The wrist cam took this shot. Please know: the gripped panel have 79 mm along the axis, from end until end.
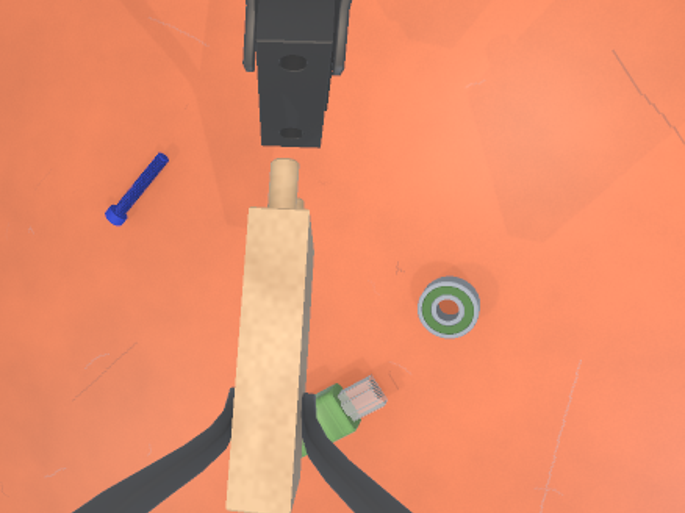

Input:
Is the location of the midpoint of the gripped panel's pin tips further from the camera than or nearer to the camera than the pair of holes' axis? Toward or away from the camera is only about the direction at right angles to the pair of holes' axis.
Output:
Nearer
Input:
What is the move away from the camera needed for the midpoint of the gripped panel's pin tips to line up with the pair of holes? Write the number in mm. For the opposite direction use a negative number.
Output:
4.9
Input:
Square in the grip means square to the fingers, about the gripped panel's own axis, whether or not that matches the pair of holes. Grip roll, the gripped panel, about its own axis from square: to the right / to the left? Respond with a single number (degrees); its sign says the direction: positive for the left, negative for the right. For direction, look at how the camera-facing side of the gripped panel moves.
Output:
3.2
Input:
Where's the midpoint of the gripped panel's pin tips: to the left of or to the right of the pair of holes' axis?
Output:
Right
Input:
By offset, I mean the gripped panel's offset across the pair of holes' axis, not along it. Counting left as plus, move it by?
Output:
0.7 mm
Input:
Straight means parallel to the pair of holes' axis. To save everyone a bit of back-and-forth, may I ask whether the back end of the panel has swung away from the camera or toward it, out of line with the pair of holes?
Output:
Away
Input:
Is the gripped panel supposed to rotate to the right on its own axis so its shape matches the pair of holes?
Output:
Yes
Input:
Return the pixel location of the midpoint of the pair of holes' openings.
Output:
(292, 101)
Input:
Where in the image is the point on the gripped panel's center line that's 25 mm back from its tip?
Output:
(282, 276)
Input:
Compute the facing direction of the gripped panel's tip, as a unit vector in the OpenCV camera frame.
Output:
[0.08, -0.98, 0.15]
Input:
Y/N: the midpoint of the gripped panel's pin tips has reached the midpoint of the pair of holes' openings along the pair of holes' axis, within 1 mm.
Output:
No
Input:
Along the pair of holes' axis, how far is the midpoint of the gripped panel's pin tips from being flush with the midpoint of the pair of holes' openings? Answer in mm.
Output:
26.5 mm
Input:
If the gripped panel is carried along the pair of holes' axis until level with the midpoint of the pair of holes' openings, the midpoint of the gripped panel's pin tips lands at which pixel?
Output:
(295, 92)
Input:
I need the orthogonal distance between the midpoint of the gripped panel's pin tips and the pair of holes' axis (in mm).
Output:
5.0
